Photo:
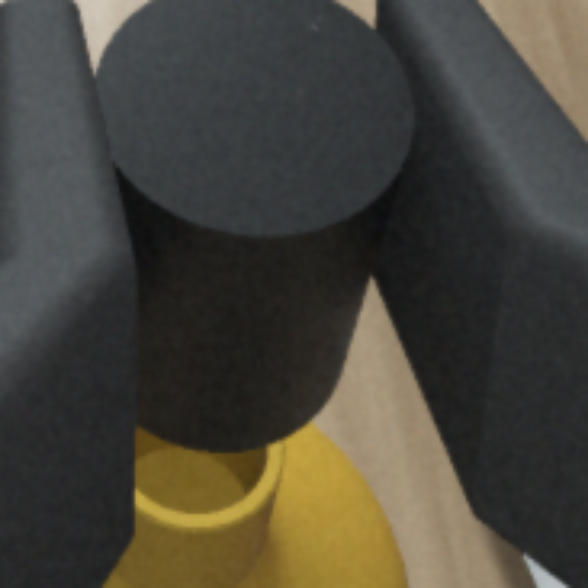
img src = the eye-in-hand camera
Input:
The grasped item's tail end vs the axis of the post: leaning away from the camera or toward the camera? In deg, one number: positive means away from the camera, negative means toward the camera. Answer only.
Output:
-2
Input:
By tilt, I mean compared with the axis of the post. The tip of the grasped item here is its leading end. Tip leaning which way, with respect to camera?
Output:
Away from the camera.
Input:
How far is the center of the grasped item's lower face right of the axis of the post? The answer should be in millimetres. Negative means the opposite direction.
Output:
0.2
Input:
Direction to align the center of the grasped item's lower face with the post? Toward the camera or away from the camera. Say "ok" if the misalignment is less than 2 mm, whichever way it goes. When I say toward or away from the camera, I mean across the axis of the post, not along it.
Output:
ok
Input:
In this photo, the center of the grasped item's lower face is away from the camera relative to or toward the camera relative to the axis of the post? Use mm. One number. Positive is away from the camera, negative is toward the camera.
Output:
0.4
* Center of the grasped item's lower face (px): (213, 331)
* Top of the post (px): (191, 441)
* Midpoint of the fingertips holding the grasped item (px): (224, 129)
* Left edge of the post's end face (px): (100, 422)
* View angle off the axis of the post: 27°
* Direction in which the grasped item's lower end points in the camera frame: [0.01, 0.63, 0.77]
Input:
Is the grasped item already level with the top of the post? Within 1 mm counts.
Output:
No
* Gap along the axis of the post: 18.1 mm
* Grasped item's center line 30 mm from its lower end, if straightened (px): (253, 96)
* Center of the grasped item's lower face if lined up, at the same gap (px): (210, 335)
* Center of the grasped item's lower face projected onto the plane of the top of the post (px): (195, 437)
